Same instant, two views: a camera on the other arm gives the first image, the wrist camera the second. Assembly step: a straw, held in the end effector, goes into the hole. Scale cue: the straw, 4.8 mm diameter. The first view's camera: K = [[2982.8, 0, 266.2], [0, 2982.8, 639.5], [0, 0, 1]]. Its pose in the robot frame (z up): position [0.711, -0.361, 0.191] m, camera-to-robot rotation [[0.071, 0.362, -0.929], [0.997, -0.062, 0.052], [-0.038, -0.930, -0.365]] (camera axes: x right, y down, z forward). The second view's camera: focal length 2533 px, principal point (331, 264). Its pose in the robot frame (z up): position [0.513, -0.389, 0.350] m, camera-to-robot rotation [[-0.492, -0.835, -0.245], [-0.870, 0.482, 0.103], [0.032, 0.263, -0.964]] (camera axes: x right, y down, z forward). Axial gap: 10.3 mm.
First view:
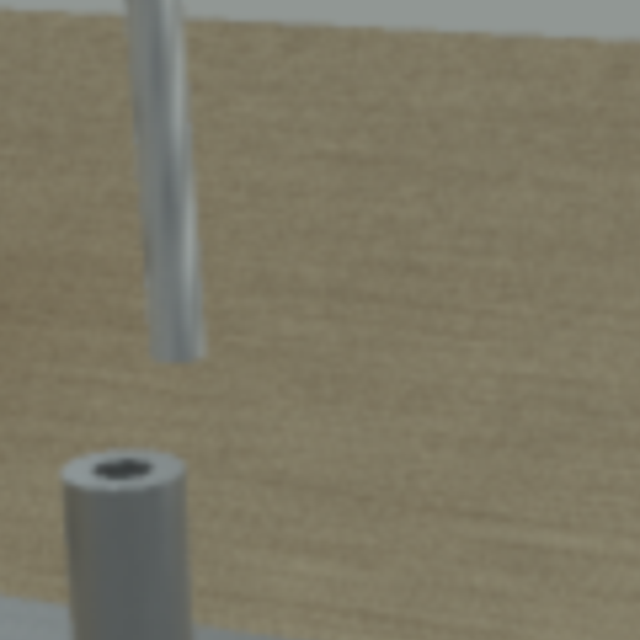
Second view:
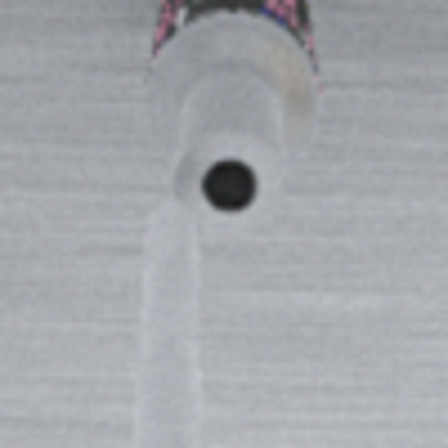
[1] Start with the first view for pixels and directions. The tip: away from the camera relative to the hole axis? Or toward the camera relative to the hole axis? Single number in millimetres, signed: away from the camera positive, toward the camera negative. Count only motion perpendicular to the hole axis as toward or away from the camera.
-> -1

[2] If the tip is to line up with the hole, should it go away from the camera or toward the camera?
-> Away
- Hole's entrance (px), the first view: (123, 469)
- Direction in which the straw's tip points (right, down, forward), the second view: [-0.05, -0.26, 0.96]
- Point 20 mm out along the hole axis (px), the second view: (228, 238)
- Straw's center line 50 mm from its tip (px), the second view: (168, 394)
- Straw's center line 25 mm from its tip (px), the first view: (157, 61)
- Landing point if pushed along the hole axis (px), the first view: (184, 470)
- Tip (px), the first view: (178, 355)

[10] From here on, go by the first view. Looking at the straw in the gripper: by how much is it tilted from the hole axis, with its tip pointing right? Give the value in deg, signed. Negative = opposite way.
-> 1

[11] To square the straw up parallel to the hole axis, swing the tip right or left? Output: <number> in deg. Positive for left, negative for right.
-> 1

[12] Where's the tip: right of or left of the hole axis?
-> Right

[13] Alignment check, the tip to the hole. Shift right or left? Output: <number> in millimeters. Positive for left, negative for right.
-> 5
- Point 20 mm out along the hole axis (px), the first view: (109, 243)
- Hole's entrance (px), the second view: (229, 186)
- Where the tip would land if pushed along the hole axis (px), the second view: (175, 200)
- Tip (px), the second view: (172, 226)
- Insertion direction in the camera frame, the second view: [-0.03, -0.26, 0.96]
